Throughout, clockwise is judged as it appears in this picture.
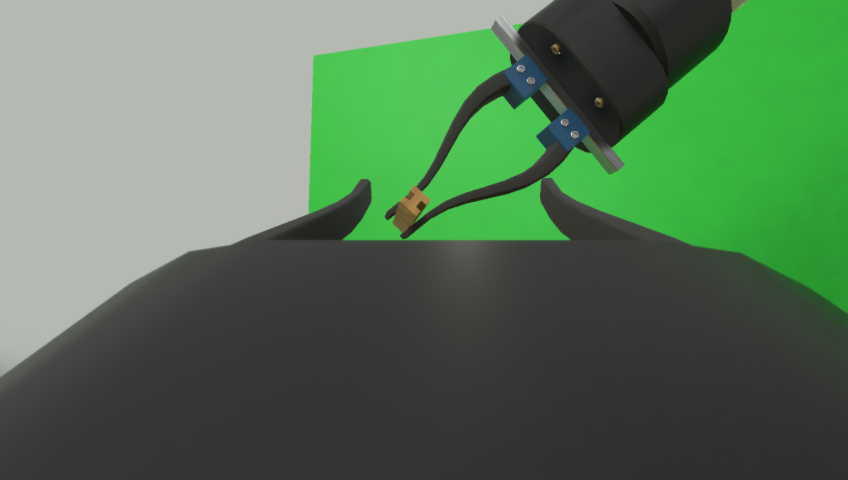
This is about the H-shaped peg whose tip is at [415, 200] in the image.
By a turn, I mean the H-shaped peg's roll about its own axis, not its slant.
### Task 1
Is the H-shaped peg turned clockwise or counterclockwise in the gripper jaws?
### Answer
counterclockwise
